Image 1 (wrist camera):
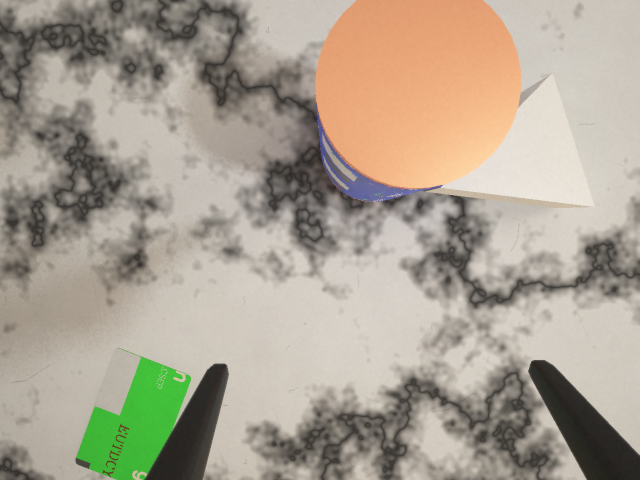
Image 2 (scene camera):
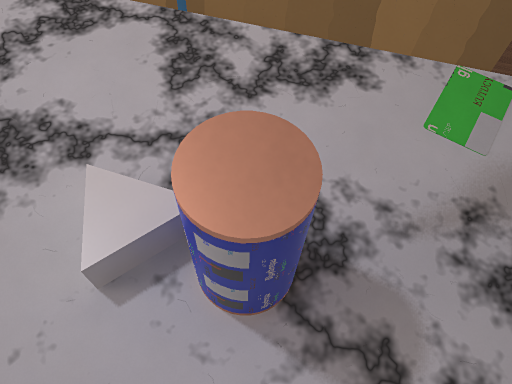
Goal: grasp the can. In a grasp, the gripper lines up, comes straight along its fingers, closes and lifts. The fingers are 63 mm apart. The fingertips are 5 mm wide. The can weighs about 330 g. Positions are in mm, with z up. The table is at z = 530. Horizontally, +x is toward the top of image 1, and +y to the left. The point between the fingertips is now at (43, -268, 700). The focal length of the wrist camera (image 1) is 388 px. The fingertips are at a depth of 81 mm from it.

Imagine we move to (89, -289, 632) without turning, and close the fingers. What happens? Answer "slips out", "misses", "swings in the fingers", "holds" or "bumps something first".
slips out

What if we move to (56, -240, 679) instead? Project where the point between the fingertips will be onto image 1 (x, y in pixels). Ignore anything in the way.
(259, 288)

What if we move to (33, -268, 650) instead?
(358, 340)

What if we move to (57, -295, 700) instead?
(511, 303)

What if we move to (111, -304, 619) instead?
(443, 126)

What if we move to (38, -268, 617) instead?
(352, 302)

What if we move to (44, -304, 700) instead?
(550, 363)
